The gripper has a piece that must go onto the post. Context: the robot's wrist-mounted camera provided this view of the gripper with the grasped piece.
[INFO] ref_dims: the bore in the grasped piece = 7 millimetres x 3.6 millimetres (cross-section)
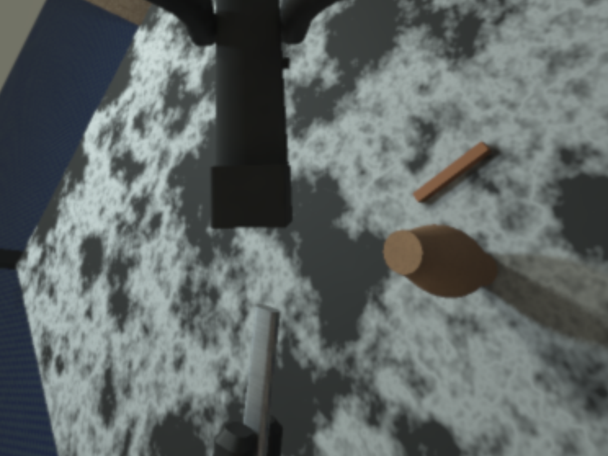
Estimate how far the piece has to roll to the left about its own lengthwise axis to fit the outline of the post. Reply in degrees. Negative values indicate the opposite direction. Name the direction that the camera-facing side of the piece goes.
+30
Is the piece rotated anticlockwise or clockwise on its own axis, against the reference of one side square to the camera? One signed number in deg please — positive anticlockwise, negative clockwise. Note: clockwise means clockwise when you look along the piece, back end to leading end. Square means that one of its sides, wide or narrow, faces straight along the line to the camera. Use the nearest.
-10
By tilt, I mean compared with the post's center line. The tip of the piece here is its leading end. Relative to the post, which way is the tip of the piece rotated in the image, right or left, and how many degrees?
Right, 8 degrees
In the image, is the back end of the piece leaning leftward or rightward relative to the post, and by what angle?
Leftward, 8°
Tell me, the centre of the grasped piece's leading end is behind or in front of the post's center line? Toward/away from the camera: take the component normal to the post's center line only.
In front
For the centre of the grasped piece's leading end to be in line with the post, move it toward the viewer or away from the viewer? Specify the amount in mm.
4.1 mm away
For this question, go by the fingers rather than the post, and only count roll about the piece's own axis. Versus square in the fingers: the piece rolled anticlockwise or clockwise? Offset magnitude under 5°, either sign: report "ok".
Clockwise
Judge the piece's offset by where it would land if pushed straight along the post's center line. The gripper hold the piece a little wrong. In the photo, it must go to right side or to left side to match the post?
Right side
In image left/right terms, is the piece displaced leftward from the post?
Yes
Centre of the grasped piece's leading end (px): (253, 225)
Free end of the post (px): (267, 308)
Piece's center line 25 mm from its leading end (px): (250, 116)
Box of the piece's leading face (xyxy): [209, 221, 293, 228]
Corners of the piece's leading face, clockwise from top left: (209, 228), (223, 222), (293, 221), (287, 227)
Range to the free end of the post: 12.0 cm
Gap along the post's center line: 18.4 mm
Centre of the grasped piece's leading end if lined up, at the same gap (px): (276, 225)
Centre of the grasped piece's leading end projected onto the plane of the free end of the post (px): (243, 310)
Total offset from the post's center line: 6.7 mm
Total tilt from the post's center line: 8°
